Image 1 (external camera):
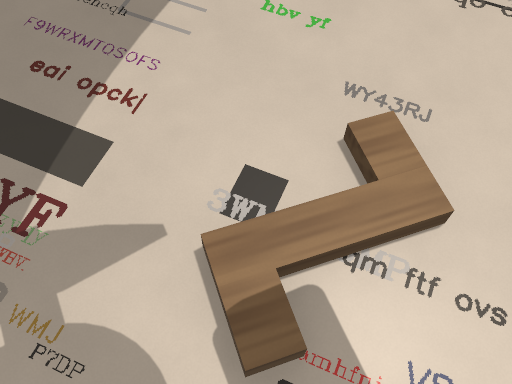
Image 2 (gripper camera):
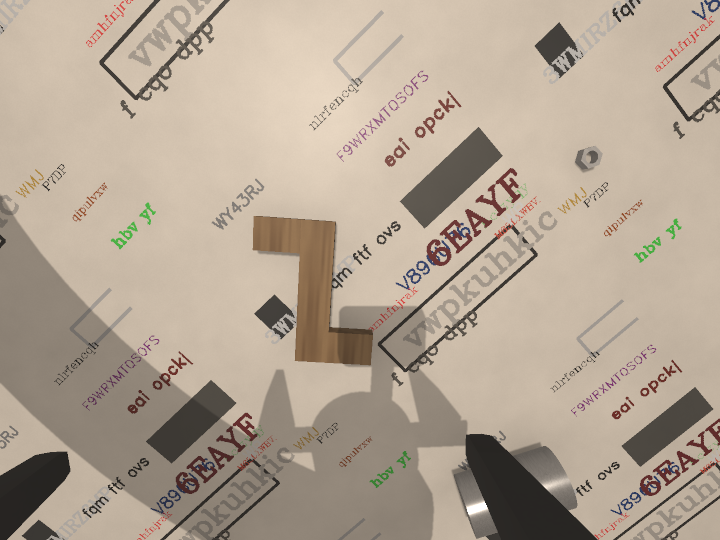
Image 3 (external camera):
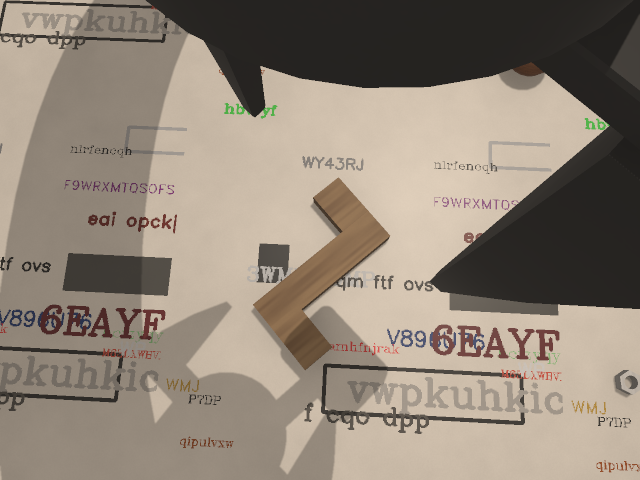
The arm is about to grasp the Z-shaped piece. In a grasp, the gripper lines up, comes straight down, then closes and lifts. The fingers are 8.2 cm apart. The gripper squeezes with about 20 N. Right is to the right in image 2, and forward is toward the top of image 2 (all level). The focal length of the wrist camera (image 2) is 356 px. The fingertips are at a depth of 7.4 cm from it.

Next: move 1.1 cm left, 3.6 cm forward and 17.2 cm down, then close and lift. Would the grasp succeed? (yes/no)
yes

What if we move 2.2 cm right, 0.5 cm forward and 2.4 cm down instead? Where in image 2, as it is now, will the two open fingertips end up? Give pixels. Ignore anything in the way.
[217, 382] and [517, 371]

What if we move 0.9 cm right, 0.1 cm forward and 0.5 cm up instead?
[94, 477] and [520, 458]
